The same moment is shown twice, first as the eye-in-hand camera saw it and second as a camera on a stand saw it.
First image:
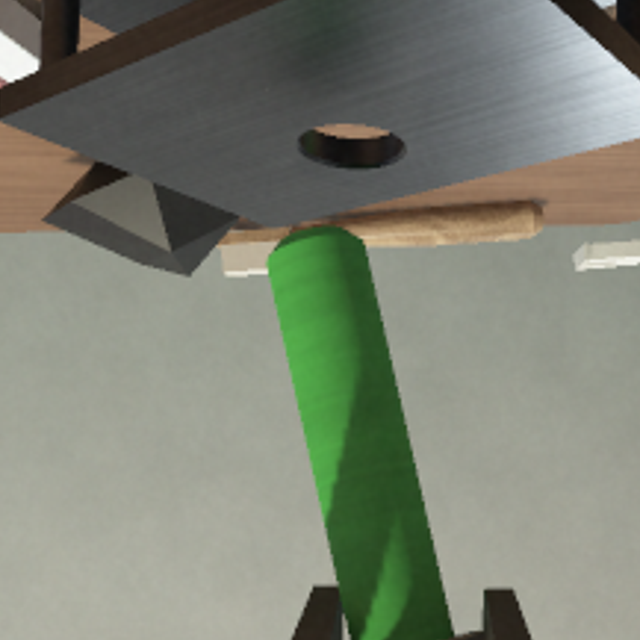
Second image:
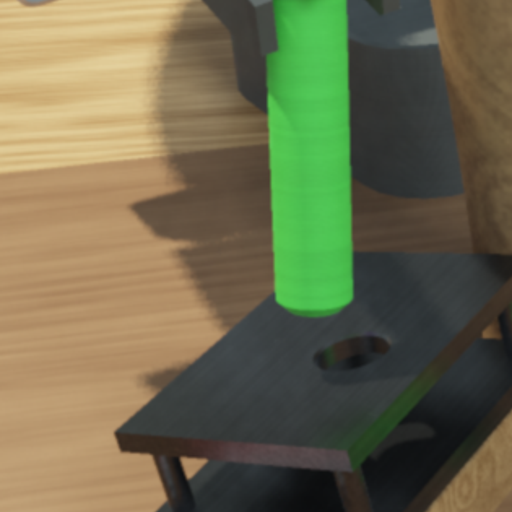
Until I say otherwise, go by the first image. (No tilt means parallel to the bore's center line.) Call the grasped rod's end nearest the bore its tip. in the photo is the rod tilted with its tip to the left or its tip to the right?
left
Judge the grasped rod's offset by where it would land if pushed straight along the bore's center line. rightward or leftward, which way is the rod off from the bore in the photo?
leftward
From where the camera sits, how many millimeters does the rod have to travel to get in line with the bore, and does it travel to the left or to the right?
5.2 mm, to the right
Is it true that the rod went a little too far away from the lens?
Yes
